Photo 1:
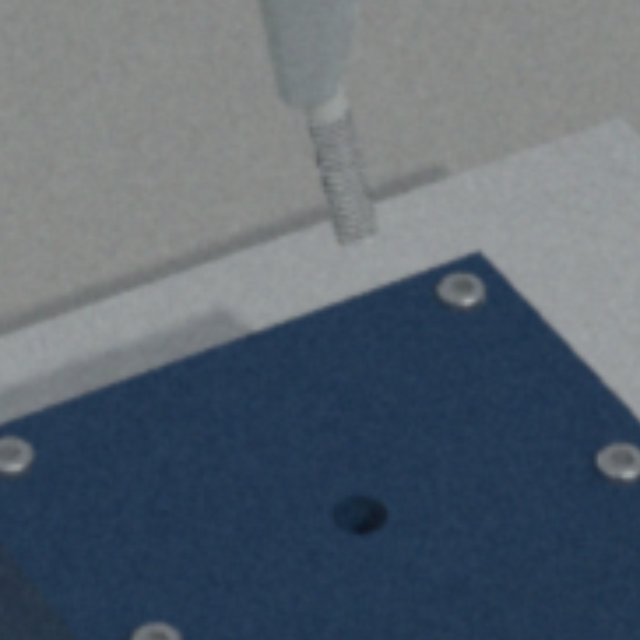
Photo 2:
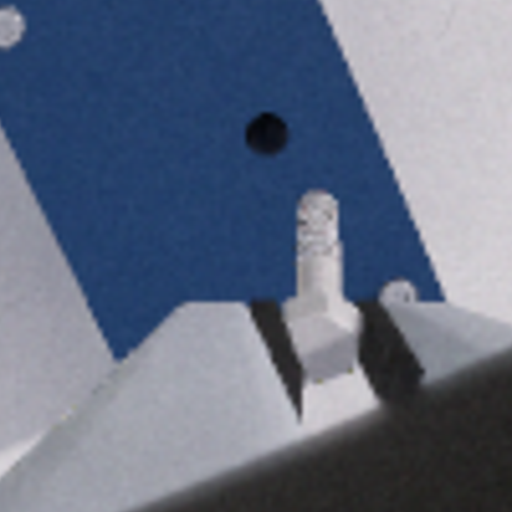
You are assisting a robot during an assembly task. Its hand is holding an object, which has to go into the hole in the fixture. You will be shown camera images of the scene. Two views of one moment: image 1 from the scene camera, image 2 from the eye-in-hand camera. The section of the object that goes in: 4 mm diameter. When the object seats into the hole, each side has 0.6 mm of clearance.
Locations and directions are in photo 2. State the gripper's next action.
Swing the object's rear end 7° right and 12° toward the top of the picture, pivoting on its tip. Shift the object 1 mm left and 1 mm toward the top of the picture. Then push it straight in.
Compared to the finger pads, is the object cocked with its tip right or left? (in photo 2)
Right
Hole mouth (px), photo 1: [360, 515]
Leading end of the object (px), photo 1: [357, 235]
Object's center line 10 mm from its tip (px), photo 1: [334, 138]
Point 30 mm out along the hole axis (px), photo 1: [363, 262]
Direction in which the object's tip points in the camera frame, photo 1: [0.20, 0.75, 0.63]
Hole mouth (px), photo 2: [267, 135]
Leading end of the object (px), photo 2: [316, 209]
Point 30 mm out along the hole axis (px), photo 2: [301, 193]
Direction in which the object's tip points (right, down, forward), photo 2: [0.12, -0.39, 0.91]
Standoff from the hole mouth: 34 mm
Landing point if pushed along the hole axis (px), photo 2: [274, 140]
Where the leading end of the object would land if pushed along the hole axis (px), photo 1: [353, 521]
